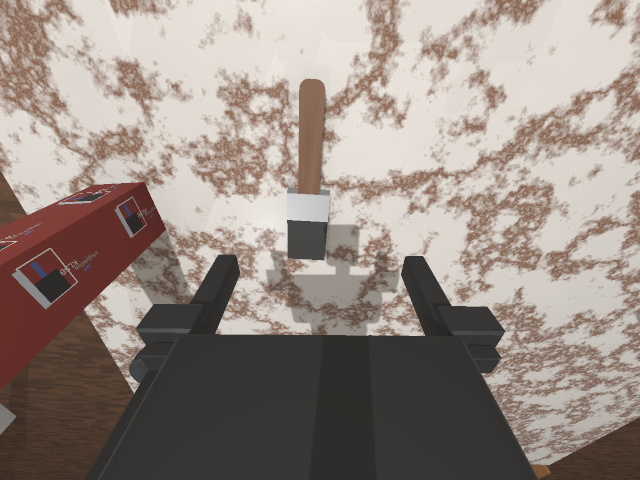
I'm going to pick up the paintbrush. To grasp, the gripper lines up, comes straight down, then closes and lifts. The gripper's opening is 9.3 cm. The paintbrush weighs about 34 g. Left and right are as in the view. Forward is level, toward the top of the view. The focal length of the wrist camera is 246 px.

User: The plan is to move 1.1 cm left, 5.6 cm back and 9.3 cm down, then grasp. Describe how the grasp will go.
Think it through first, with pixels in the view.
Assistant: Open fingertips: (264, 249) and (356, 249)
Their height above the table: 0.7 cm
Way in: clear.
The fingers overlap it by 0.5 cm from their tips.
Width at the pads: 3.6 cm
Once gripped, the pads press on it head-on.
Weight: about 34 g
Center of mass: (308, 196), 5.8 cm horizontally from the middle of where it's gripped
The pads can hold that.
Answer: It's held firmly, and lifts cleanly.

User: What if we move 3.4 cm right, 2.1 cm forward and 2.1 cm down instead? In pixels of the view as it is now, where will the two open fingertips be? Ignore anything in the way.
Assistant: (299, 214) and (456, 215)

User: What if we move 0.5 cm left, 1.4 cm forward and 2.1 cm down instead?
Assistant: (236, 223) and (387, 224)

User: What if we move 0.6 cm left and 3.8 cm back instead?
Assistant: (240, 308) and (381, 309)

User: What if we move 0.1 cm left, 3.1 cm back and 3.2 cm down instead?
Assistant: (257, 268) and (381, 269)
